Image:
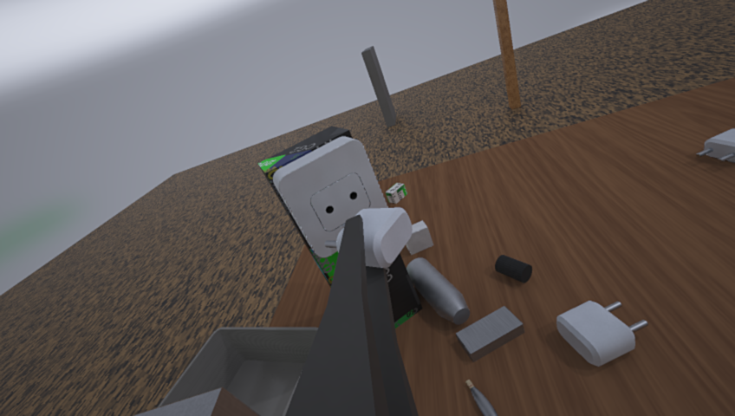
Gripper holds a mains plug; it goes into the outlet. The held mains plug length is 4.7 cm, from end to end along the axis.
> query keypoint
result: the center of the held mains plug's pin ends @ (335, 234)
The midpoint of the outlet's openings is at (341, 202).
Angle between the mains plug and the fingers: 58.5 degrees
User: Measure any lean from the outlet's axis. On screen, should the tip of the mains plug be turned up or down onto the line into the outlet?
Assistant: up
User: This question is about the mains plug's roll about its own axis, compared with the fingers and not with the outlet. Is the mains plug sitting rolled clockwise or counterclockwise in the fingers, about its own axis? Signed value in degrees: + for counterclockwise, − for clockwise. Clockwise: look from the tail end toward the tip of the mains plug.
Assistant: -7.6
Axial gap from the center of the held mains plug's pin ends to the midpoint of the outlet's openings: 0.017 m
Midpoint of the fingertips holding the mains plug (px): (364, 234)
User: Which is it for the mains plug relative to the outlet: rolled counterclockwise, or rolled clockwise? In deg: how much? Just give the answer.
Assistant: Clockwise, 2.4 degrees
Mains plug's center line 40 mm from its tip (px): (387, 236)
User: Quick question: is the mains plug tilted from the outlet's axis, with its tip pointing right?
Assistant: No
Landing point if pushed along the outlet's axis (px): (327, 225)
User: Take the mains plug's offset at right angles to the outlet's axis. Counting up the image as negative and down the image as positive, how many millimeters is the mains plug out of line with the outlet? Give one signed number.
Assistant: +15 mm
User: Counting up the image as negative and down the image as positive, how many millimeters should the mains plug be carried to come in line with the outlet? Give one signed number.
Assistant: -15 mm
